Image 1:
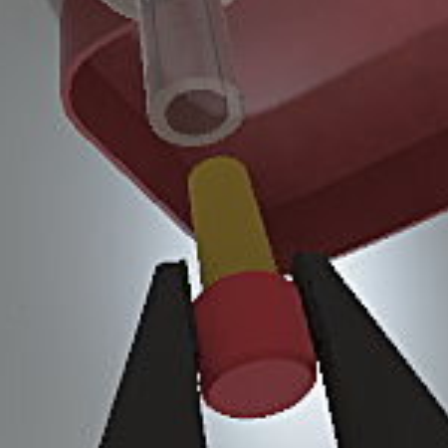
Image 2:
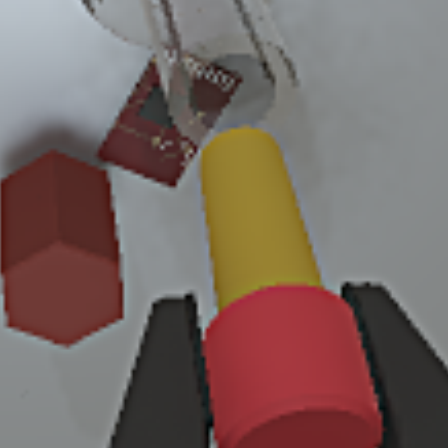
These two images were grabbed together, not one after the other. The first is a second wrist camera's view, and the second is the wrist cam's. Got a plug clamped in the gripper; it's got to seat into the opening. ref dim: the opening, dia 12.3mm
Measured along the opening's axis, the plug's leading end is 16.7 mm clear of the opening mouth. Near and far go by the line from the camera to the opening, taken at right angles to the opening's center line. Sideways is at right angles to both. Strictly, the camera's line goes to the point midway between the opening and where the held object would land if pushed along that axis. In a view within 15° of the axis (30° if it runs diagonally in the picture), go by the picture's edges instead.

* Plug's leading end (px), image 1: (217, 179)
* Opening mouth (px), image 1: (196, 112)
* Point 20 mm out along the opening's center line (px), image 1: (208, 194)
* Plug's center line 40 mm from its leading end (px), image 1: (256, 364)
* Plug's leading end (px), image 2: (240, 160)
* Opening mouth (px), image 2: (232, 93)
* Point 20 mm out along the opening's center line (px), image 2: (260, 174)
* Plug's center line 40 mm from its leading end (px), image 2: (295, 416)
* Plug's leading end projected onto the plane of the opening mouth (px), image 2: (218, 94)
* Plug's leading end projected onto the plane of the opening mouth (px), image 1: (206, 112)
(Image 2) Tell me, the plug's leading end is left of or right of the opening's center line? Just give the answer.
Left
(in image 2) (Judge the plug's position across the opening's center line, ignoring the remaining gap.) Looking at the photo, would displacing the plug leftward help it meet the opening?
No
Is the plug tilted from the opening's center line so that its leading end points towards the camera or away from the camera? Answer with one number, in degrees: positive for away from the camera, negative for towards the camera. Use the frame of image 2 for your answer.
-7
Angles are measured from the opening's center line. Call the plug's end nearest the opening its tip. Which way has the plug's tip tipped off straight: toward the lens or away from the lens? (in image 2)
Toward the lens, by 7°.
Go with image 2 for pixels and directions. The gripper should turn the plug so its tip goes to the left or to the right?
So the tip goes to the left.
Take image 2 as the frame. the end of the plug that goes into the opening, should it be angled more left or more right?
left
